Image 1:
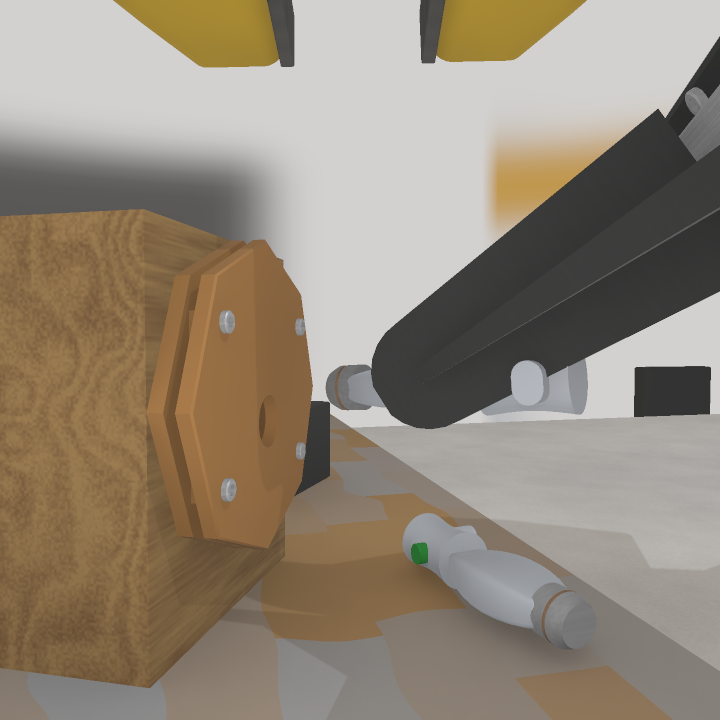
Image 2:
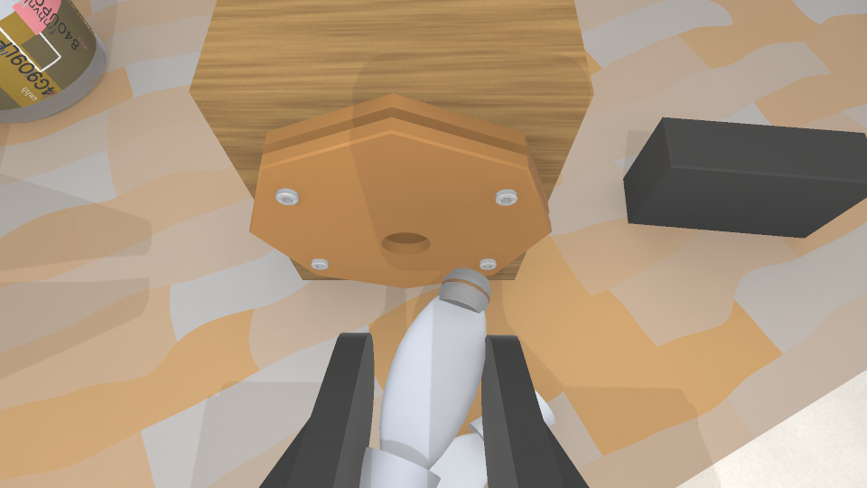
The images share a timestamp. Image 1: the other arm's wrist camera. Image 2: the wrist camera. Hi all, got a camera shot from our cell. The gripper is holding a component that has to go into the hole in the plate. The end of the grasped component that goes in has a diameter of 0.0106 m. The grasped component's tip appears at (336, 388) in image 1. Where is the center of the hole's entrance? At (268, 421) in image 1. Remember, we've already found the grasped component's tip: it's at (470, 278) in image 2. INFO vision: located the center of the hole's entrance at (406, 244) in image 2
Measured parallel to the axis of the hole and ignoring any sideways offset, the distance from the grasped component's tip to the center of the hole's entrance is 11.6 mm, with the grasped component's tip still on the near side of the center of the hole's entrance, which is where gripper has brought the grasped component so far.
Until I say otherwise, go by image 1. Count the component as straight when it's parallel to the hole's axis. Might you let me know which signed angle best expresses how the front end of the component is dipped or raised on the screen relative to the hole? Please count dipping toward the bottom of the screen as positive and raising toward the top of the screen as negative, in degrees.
+2°
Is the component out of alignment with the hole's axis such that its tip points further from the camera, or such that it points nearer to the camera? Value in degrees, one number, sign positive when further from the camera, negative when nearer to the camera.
21
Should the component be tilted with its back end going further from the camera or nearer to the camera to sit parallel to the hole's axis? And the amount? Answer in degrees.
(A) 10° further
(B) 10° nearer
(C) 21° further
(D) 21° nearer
C
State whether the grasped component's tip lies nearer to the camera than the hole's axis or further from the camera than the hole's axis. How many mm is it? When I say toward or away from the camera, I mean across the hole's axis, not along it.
Further, 13.5 mm
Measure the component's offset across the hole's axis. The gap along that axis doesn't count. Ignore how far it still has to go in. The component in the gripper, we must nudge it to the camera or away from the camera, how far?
To the camera, 13.5 mm.
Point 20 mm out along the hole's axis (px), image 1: (356, 423)
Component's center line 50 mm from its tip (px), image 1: (543, 379)
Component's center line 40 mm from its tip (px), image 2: (399, 473)
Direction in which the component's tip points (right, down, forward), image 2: [0.34, -0.80, 0.50]
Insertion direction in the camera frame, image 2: [-0.01, -0.89, 0.46]
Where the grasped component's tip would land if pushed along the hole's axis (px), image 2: (468, 231)
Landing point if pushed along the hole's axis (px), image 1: (290, 387)
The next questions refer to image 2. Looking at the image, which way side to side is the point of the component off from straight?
Right
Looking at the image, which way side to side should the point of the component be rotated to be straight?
Left
